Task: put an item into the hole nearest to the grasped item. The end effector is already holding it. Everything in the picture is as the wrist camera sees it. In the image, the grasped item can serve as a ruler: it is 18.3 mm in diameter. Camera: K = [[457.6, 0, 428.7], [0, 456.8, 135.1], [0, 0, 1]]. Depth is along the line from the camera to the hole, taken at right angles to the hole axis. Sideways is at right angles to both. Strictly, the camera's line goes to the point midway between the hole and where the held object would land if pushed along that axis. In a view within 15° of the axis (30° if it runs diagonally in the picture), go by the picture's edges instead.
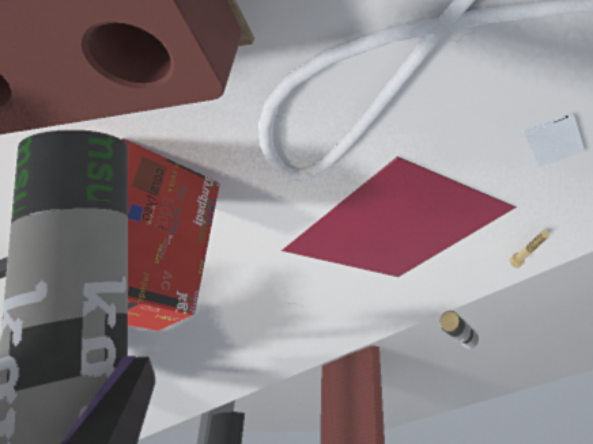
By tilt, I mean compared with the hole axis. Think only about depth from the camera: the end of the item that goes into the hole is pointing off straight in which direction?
Toward the camera

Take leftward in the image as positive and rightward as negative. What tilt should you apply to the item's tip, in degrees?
-21.2°

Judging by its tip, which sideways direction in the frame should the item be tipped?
Right

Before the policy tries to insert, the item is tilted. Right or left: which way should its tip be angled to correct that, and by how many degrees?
Right, 21.2 degrees
